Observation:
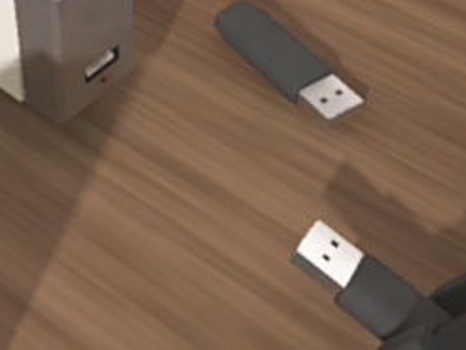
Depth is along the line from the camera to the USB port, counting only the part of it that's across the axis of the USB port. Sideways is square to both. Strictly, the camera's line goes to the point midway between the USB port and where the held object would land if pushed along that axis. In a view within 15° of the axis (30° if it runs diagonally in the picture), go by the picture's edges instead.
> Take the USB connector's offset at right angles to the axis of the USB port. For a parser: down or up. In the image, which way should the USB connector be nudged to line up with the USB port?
up
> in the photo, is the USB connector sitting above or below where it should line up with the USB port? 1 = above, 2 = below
2
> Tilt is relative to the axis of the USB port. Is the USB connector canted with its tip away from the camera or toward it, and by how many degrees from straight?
Tip toward the camera, 19°
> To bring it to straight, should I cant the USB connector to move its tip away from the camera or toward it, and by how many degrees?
Tip away from the camera, 19°
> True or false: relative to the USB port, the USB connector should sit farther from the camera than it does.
True
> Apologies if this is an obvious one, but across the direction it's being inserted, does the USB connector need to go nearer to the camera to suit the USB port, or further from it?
further
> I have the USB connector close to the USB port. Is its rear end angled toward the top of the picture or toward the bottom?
Bottom
